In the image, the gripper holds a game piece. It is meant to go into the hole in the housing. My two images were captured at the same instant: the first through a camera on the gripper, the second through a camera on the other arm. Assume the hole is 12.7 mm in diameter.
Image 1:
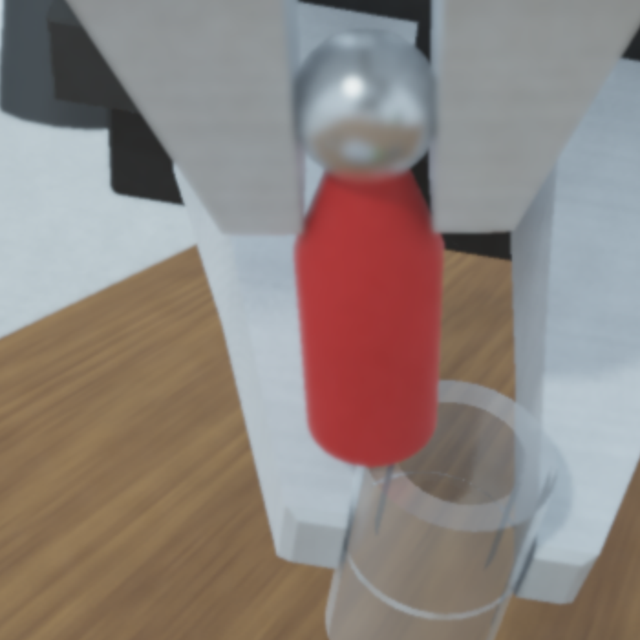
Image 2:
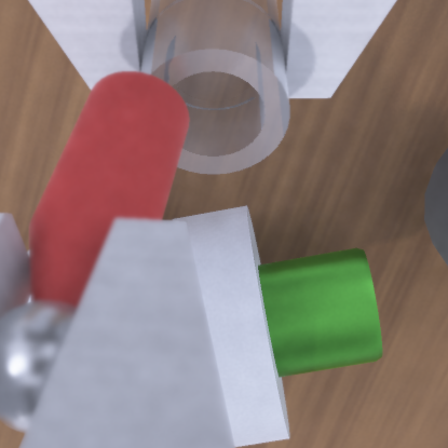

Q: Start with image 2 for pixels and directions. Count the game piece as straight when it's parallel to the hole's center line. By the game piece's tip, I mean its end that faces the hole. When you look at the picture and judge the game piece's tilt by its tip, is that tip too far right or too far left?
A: The tip is too far right.
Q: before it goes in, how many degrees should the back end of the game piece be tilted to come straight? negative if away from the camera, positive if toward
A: +3°
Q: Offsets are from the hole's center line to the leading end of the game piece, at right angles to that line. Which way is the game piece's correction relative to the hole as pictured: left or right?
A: Right
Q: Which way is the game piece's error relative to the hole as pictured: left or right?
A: Left
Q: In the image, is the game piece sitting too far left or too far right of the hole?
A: Left
